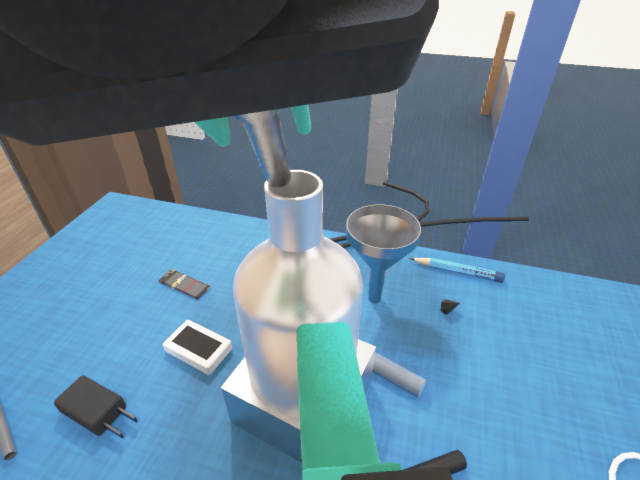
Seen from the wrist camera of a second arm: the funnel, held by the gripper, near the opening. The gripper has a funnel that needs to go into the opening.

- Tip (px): (278, 177)
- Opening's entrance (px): (293, 183)
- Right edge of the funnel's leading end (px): (291, 175)
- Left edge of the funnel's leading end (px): (266, 178)
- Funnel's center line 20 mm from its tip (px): (270, 148)
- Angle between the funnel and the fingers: 27 deg
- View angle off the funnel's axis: 39 deg
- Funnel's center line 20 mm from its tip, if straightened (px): (275, 137)
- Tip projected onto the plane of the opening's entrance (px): (279, 181)
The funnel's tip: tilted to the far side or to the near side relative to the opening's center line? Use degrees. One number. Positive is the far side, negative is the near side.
+22
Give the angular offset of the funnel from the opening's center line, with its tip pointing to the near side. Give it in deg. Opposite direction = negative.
-22
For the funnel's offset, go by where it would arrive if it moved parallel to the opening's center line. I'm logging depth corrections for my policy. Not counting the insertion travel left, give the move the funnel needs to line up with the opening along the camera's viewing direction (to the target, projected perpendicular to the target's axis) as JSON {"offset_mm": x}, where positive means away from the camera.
{"offset_mm": -3}
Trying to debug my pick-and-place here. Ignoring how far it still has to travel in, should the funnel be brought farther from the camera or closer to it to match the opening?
Closer
